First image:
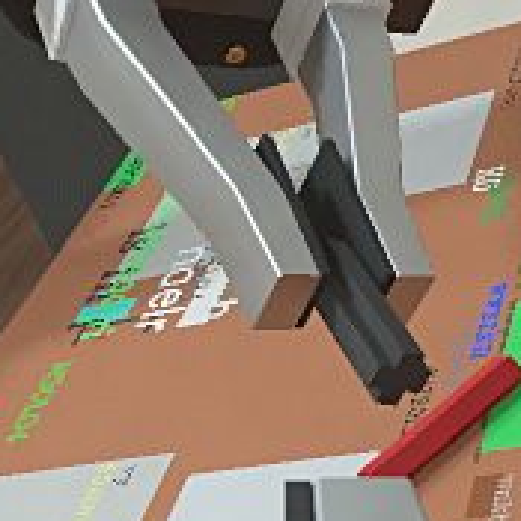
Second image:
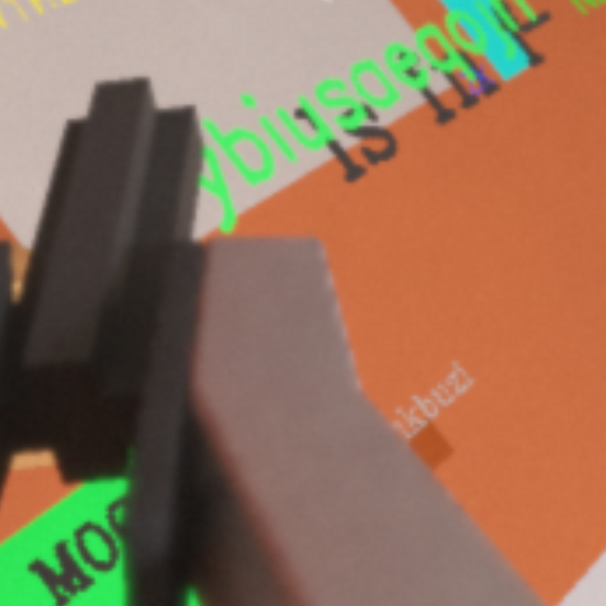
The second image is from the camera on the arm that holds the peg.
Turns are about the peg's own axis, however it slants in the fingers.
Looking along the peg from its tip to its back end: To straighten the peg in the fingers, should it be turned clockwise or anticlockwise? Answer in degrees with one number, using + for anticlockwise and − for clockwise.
+8.9
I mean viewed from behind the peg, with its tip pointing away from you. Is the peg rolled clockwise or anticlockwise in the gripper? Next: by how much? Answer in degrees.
8.9° anticlockwise
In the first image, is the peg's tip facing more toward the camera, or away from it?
toward
